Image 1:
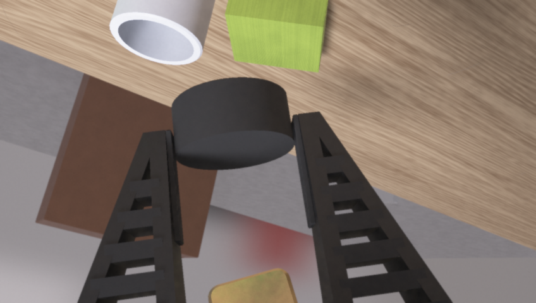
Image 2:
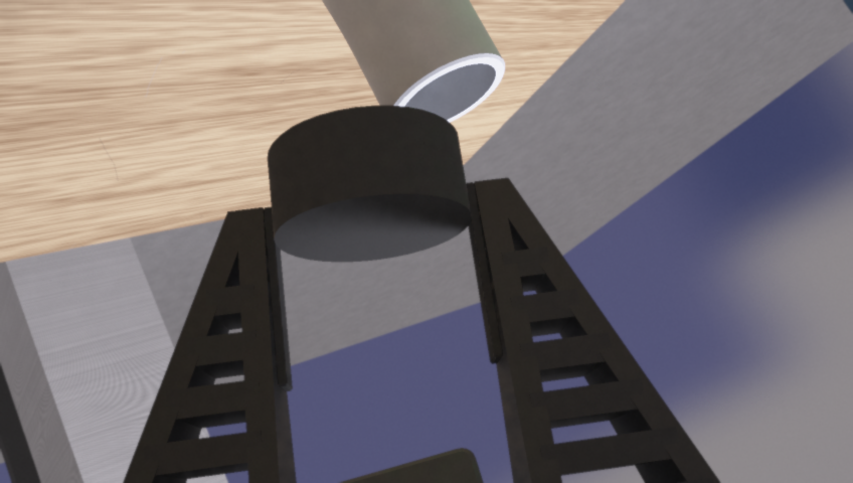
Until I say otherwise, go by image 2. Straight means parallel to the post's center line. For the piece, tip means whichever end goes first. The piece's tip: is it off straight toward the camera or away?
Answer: Away, by 5°.
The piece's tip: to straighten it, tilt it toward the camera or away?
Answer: Toward, by 5°.
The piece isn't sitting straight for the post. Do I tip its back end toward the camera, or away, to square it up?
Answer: Away
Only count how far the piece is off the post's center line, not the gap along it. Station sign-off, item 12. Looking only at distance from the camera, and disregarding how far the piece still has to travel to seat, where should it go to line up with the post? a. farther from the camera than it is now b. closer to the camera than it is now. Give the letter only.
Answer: a
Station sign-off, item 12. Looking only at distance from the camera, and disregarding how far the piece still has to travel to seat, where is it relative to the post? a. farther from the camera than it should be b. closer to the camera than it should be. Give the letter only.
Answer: b
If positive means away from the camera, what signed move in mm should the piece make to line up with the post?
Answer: +13.1 mm
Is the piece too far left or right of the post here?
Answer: left
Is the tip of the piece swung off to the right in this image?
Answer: Yes.
